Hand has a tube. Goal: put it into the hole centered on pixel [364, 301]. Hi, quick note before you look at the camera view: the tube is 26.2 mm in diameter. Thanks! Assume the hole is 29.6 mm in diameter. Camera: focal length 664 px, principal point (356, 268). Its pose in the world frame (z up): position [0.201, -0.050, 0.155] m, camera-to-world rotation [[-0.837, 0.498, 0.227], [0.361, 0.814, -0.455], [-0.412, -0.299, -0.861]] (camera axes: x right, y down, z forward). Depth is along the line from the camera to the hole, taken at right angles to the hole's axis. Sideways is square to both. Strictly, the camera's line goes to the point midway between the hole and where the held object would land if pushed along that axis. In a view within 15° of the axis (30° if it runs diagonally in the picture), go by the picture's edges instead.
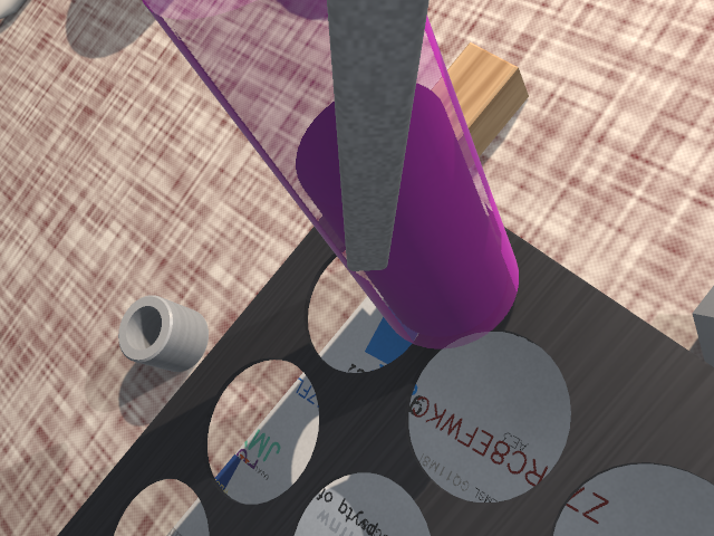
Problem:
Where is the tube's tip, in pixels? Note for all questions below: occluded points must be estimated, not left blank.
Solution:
(448, 286)
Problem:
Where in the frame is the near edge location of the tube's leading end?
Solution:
(495, 320)
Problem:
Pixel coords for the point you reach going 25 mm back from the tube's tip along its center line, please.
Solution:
(406, 209)
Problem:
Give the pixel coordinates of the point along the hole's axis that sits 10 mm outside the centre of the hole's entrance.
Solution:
(339, 283)
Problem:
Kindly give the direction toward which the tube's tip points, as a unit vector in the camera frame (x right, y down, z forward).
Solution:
[0.37, 0.50, 0.78]
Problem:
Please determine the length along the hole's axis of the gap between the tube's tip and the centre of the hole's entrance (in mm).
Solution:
2.2
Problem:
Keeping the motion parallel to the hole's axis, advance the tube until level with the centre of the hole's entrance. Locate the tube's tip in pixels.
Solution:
(453, 290)
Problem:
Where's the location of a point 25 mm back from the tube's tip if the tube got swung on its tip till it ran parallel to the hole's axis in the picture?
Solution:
(387, 230)
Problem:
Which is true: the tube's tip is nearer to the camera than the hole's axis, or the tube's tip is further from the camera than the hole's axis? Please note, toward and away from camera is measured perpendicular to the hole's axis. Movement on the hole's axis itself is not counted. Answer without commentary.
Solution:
Nearer
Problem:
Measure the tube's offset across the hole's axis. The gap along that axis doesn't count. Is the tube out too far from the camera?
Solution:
No
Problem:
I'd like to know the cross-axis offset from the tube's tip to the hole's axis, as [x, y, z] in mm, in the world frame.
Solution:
[17.3, -8.2, -1.9]
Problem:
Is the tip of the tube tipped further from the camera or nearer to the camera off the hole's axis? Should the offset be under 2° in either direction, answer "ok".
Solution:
ok
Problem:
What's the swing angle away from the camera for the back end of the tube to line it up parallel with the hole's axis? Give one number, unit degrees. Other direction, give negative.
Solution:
0
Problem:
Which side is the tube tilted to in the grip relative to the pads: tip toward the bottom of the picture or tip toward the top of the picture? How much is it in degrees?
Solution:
6° down
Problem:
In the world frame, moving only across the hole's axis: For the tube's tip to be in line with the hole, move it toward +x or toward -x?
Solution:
+x
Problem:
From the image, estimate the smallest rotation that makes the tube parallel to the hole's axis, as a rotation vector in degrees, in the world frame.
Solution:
[-4, 9, 1]
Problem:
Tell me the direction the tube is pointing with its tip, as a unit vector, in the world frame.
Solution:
[0.12, 0.19, -0.98]
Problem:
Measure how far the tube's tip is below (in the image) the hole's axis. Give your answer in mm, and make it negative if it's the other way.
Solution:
-12.3
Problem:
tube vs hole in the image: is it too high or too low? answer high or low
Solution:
high
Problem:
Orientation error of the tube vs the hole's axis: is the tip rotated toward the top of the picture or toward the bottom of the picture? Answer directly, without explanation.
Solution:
Down
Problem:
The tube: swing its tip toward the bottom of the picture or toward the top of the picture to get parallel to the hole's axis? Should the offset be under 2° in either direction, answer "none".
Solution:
Up
